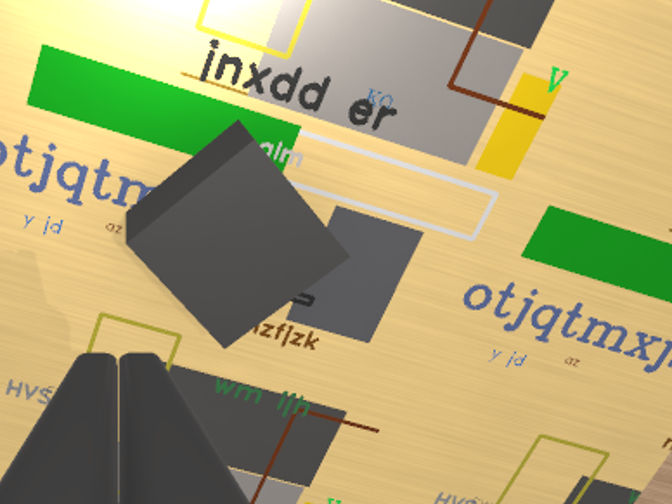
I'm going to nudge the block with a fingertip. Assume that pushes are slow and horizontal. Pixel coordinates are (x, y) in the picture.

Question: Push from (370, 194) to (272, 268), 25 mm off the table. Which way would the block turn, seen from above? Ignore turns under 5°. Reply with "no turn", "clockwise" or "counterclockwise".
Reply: clockwise
